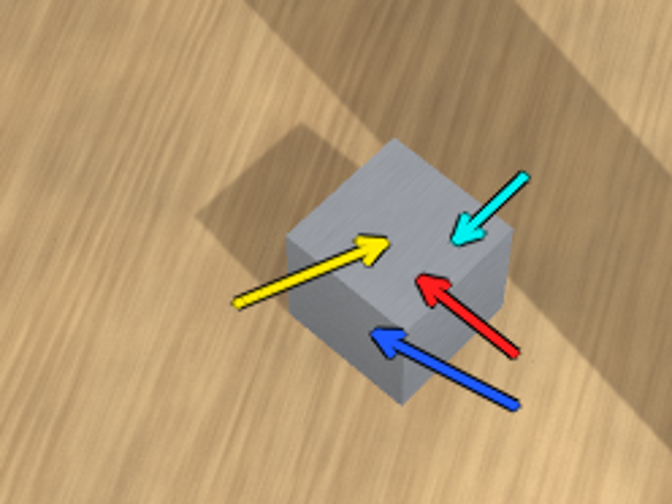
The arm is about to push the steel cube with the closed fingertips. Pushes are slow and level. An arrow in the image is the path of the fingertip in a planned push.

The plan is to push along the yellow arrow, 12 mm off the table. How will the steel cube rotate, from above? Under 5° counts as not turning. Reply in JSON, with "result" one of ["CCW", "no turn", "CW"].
{"result": "CW"}
